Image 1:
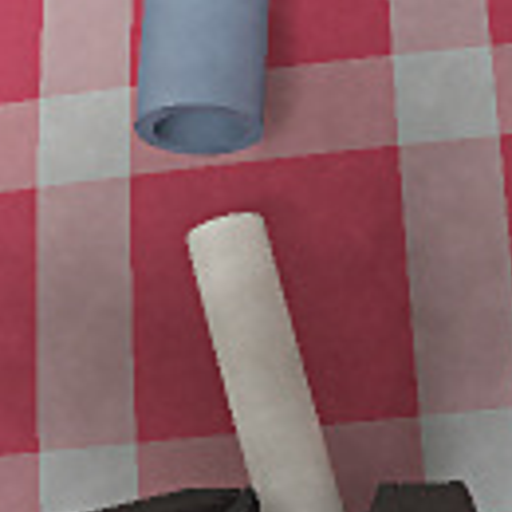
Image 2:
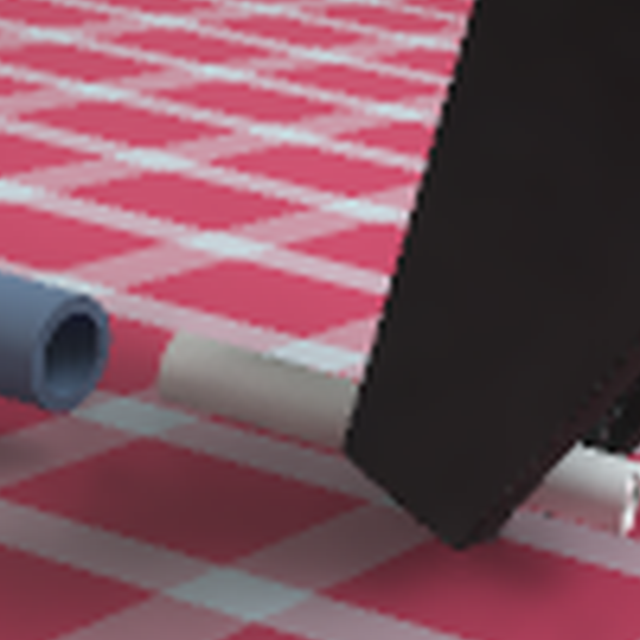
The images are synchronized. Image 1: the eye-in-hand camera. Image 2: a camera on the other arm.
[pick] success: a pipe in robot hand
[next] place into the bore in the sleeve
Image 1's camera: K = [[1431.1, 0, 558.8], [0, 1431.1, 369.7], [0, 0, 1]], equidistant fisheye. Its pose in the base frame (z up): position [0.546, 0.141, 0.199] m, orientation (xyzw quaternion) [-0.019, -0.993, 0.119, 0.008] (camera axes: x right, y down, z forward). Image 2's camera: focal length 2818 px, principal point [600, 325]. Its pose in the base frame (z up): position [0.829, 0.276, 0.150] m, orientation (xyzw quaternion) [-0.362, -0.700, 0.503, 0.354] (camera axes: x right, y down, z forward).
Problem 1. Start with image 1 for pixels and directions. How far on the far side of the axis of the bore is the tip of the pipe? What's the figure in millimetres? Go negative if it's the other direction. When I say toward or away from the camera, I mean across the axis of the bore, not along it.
-1.8

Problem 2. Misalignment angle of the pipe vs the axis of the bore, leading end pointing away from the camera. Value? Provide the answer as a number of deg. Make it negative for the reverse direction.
-1.4

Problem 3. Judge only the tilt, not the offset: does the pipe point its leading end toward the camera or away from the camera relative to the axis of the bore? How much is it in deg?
1.4 degrees toward

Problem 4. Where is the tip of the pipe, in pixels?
[224, 228]

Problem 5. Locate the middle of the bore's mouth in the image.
[199, 130]

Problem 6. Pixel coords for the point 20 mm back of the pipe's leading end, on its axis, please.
[274, 413]

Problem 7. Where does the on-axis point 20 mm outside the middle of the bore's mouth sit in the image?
[192, 310]

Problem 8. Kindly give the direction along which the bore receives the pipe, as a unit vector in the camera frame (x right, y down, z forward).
[-0.04, -0.97, 0.24]

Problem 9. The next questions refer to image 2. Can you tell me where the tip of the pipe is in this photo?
[172, 364]

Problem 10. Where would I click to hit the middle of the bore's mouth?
[71, 354]

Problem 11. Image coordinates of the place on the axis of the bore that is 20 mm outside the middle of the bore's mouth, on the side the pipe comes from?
[211, 396]

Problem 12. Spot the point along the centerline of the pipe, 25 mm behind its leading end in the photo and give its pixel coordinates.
[377, 424]

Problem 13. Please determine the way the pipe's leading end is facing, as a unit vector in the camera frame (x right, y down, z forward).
[-0.95, -0.27, 0.19]

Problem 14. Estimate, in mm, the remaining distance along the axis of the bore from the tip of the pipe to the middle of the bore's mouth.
11.7 mm

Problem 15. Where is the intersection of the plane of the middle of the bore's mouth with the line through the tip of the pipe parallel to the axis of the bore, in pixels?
[92, 340]

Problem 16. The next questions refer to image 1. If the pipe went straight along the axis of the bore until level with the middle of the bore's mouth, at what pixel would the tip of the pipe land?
[228, 124]
